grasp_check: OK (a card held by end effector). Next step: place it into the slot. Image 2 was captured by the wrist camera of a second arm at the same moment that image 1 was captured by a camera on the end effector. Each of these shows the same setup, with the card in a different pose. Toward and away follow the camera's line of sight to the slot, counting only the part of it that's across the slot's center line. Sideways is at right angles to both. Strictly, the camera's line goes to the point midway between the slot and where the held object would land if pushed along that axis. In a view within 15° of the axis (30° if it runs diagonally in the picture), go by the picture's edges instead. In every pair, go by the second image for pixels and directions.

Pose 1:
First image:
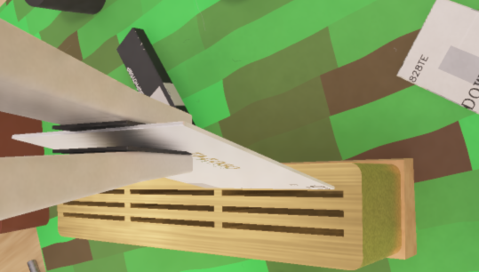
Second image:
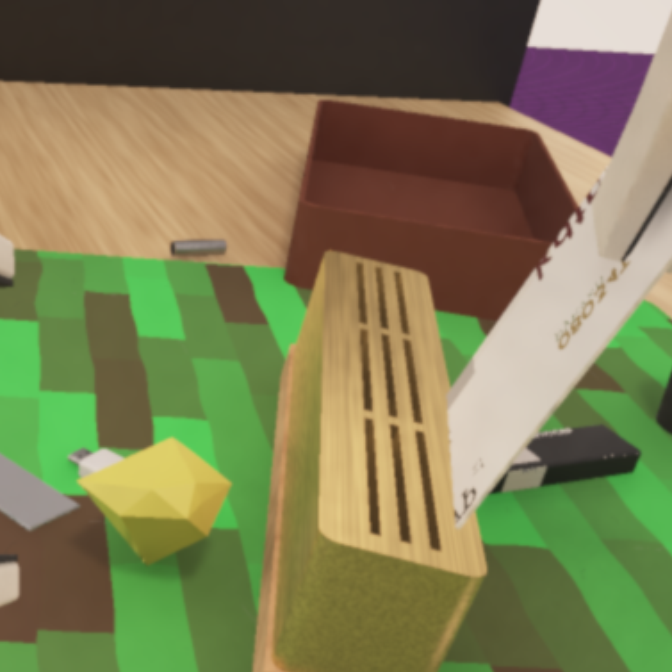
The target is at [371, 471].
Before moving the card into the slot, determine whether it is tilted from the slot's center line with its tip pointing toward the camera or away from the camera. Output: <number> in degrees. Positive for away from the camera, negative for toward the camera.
4

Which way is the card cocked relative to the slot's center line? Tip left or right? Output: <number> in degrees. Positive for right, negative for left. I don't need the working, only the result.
-11

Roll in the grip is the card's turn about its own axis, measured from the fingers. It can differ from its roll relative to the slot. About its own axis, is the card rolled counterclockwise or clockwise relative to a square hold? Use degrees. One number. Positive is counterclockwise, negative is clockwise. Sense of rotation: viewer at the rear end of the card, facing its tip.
-1
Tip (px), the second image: [452, 457]

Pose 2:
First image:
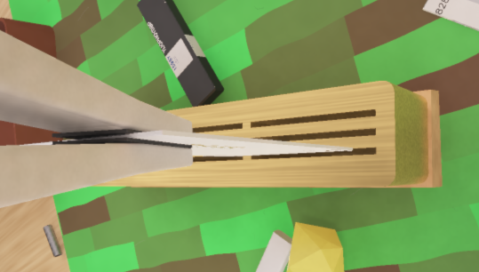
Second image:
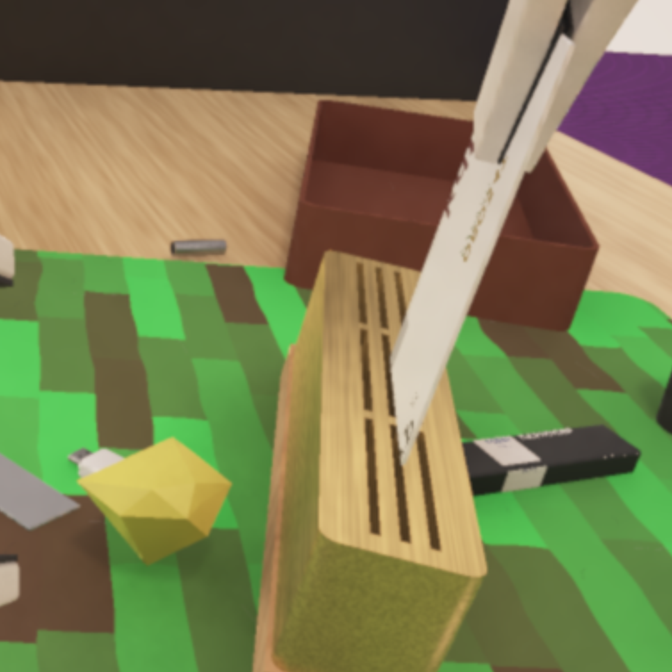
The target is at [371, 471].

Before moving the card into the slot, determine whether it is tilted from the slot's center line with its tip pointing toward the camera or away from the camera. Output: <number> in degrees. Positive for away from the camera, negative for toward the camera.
0

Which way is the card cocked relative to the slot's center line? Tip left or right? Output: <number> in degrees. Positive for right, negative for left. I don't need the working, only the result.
0

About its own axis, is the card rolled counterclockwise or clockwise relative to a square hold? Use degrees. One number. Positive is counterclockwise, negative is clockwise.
0
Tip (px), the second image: [396, 407]

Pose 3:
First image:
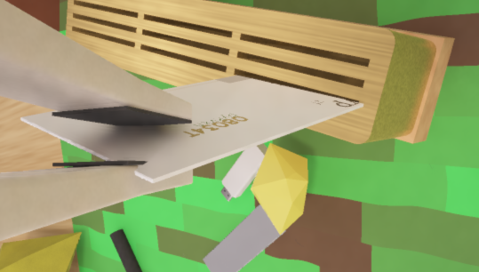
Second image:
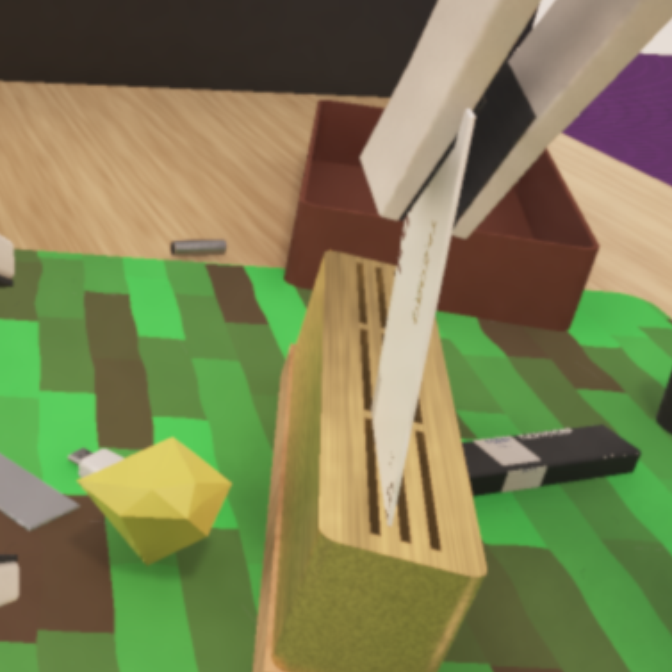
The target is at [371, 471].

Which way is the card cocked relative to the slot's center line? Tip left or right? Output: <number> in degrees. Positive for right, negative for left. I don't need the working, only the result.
9

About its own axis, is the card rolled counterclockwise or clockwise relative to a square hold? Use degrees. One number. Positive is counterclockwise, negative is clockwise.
-19
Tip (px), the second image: [380, 464]
